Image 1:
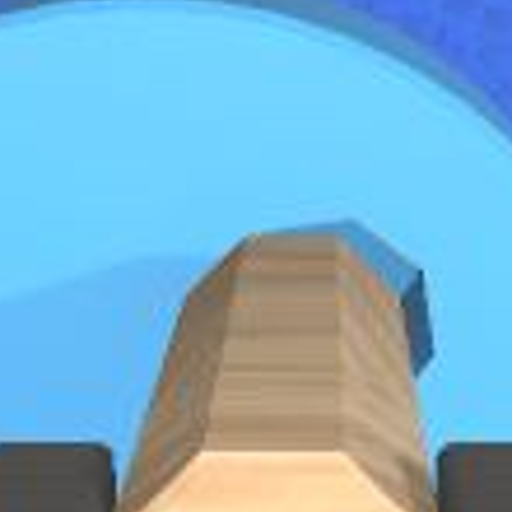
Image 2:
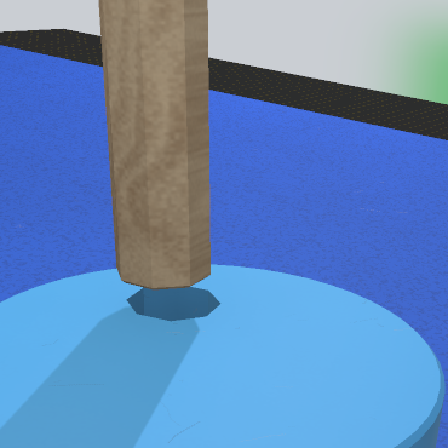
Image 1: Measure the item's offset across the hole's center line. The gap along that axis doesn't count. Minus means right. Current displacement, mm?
3 mm
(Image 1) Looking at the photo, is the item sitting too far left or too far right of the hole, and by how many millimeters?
Too far left, 3 mm
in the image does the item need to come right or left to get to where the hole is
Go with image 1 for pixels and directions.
right
